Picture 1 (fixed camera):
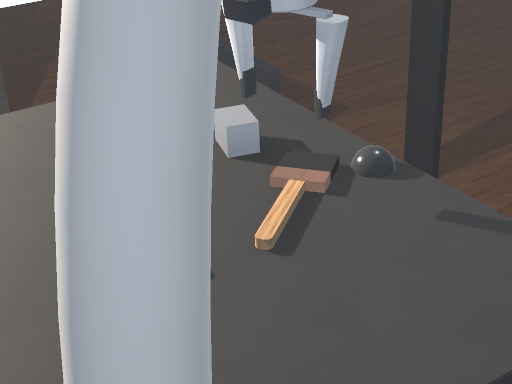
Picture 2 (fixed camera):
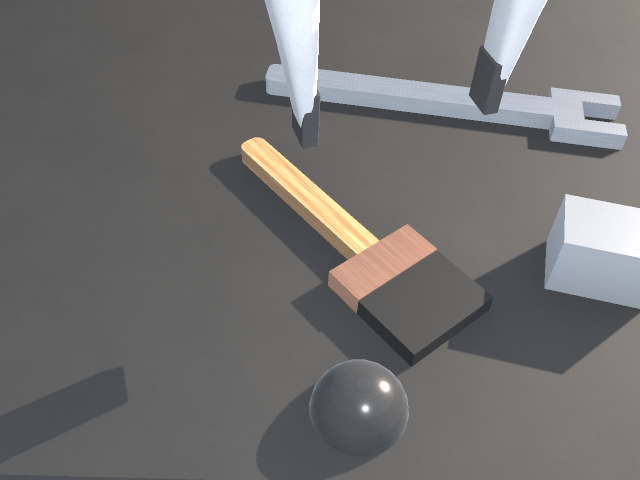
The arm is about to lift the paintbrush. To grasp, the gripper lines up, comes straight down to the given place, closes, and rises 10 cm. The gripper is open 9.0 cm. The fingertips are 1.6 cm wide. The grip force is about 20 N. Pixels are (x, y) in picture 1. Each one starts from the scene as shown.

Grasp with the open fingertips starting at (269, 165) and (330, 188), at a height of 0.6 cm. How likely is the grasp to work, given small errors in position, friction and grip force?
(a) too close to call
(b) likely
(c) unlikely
b

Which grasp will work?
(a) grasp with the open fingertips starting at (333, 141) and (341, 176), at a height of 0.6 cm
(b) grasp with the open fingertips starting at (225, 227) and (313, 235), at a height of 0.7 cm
(b)

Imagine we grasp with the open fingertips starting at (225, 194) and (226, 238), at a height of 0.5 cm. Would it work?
No

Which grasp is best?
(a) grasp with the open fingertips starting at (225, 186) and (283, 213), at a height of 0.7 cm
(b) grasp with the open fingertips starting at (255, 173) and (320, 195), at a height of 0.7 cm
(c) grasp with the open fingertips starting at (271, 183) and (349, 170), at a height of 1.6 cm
(b)

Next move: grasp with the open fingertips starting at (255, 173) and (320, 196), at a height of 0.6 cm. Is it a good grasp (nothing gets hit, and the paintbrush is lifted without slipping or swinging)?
Yes

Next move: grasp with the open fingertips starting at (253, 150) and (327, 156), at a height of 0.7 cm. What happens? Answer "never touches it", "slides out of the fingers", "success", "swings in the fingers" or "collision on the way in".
collision on the way in

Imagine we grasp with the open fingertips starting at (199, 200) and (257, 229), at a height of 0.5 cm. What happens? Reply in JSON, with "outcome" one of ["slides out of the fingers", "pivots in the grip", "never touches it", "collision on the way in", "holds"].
{"outcome": "collision on the way in"}
